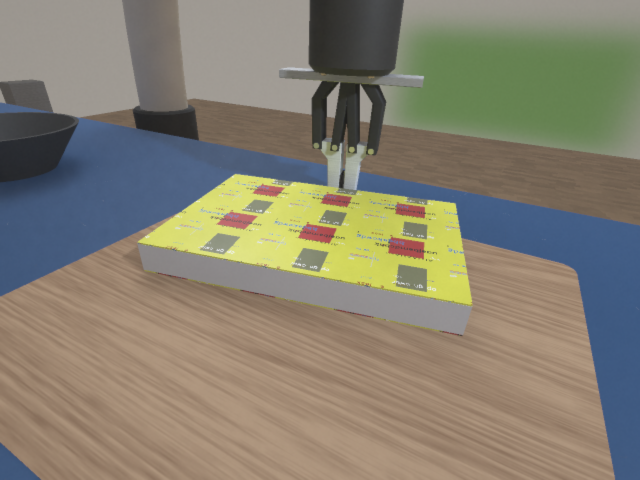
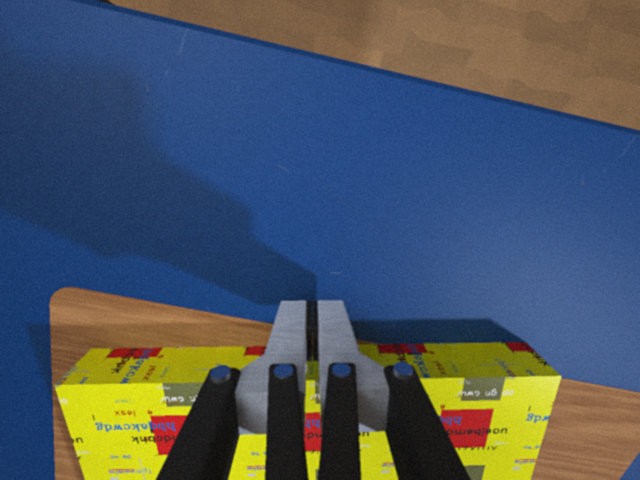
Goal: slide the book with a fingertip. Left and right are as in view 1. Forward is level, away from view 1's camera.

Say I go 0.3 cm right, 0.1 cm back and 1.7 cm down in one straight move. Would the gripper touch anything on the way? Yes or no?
Yes
